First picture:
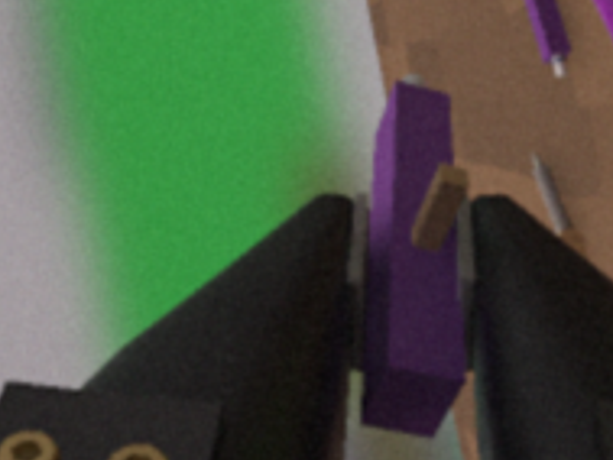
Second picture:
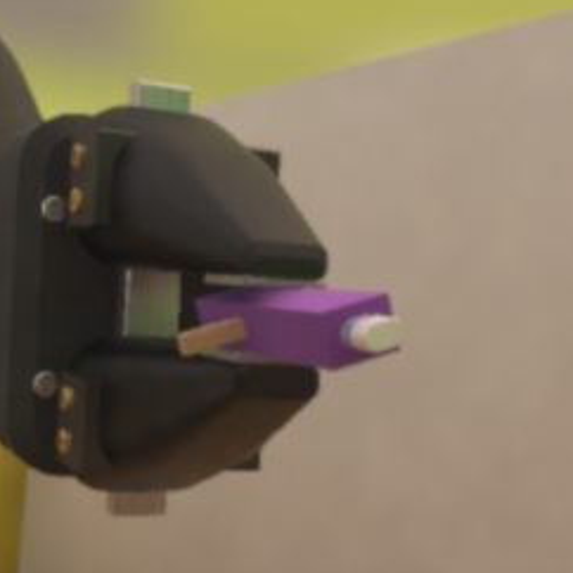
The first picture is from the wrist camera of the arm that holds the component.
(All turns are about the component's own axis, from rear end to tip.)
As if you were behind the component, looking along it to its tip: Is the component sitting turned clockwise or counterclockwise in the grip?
clockwise
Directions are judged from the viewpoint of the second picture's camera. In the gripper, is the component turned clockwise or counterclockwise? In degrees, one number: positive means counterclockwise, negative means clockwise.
18
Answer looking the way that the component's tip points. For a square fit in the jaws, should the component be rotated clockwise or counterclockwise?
counterclockwise
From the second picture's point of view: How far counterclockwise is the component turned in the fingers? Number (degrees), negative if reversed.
18
